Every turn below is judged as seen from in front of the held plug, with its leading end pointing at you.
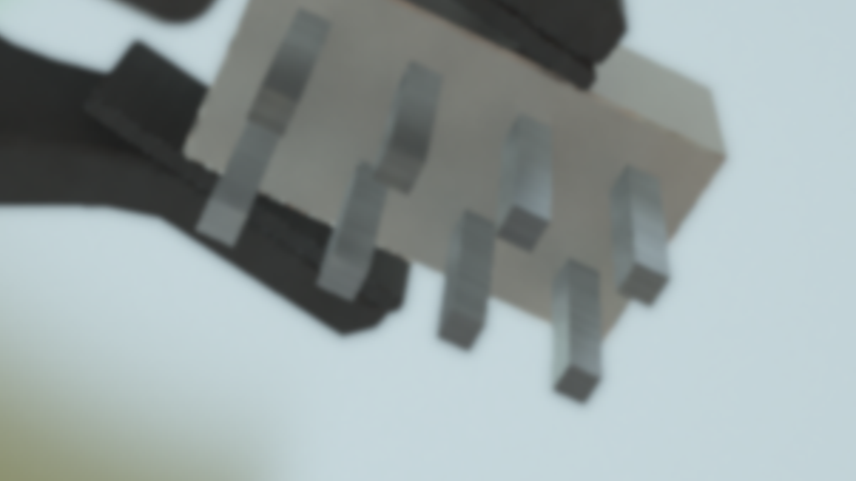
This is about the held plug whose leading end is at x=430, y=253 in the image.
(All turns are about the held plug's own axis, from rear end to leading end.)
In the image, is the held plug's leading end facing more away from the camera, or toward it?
toward
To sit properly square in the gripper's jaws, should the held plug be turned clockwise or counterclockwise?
clockwise
